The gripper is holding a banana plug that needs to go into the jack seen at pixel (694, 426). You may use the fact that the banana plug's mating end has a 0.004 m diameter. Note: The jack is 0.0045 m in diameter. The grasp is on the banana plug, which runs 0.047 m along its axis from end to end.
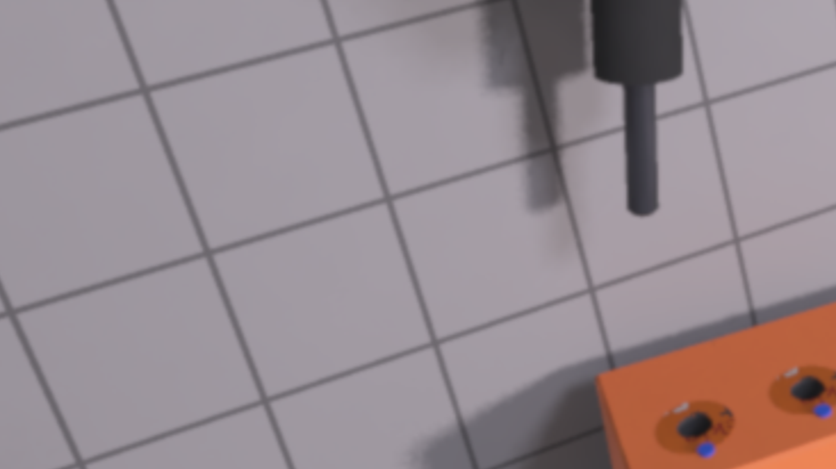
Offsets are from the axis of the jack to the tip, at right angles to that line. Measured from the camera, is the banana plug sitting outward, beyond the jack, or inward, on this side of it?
Outward
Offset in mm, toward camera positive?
-8.8 mm
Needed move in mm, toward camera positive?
8.8 mm
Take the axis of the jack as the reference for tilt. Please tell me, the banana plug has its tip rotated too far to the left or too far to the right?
Too far to the left.
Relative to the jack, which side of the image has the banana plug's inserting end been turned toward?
Left
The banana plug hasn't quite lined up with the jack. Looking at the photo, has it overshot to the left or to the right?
It has overshot to the left.
